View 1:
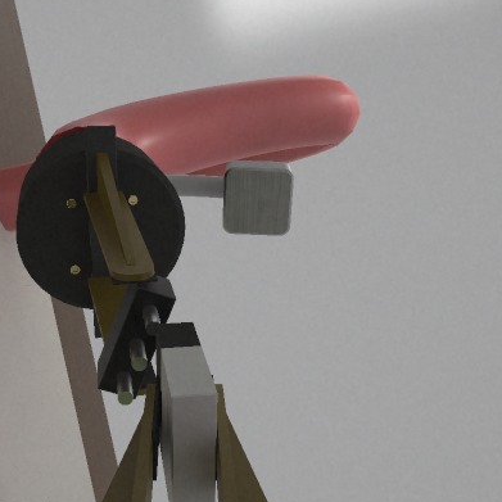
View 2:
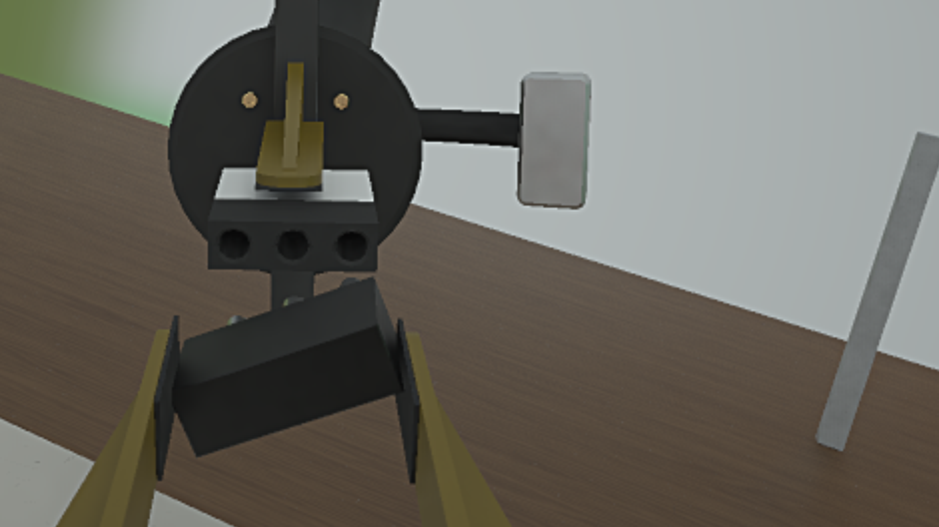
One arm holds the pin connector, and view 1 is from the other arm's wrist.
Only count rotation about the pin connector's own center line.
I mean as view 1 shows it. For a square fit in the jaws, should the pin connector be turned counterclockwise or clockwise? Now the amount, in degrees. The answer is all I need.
Counterclockwise, 21.9 deg
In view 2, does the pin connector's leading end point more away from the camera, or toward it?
Away
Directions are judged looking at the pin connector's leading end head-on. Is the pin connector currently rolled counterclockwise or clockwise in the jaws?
Clockwise
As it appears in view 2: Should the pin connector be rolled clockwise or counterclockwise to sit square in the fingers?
Clockwise
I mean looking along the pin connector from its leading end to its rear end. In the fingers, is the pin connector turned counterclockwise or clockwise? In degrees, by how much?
Clockwise, 21.9 deg
